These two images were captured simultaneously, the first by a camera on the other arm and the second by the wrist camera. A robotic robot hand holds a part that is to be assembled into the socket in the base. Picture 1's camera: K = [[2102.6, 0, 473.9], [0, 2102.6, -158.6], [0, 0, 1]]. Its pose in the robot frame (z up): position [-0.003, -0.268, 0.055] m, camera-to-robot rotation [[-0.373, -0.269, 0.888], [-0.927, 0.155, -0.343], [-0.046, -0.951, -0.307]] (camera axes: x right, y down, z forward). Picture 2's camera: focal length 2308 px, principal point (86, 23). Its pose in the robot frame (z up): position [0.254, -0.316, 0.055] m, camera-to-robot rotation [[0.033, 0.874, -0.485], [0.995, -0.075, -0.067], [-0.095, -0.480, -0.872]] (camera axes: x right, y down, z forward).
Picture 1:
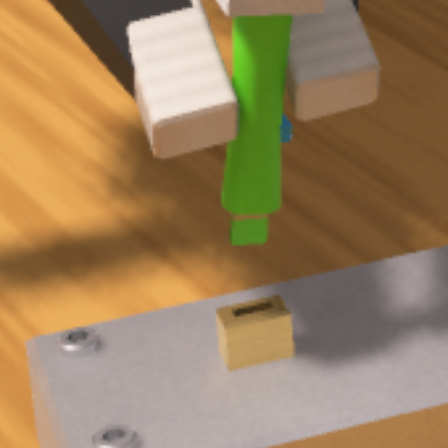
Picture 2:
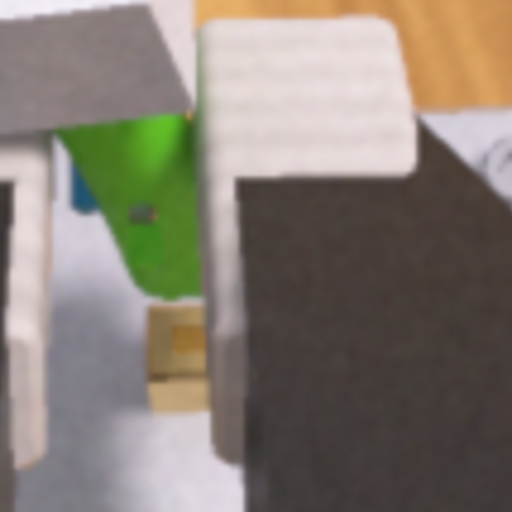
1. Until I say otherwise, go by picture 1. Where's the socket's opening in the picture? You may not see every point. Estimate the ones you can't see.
(252, 309)

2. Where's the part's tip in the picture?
(247, 242)

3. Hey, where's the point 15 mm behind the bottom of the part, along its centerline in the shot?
(256, 119)

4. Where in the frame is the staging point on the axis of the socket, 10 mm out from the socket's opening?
(245, 231)

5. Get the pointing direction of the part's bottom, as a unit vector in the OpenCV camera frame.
[-0.09, 0.96, 0.26]

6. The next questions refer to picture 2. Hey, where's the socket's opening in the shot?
(213, 338)

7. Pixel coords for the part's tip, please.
(203, 279)

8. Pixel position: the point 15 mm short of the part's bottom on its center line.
(143, 162)

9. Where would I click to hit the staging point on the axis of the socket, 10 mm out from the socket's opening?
(204, 269)

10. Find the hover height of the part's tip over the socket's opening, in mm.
9

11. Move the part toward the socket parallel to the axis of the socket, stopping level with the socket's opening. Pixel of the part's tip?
(211, 337)

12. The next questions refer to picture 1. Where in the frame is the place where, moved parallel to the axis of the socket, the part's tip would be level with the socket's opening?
(253, 309)

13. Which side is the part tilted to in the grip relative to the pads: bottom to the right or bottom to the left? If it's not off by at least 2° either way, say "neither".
left

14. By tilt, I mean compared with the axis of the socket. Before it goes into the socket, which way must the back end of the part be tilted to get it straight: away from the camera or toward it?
The back end must be tilted 2° toward the camera.

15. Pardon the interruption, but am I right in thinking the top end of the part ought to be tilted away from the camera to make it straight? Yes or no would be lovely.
No

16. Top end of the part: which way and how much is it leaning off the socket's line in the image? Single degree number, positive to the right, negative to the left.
8°
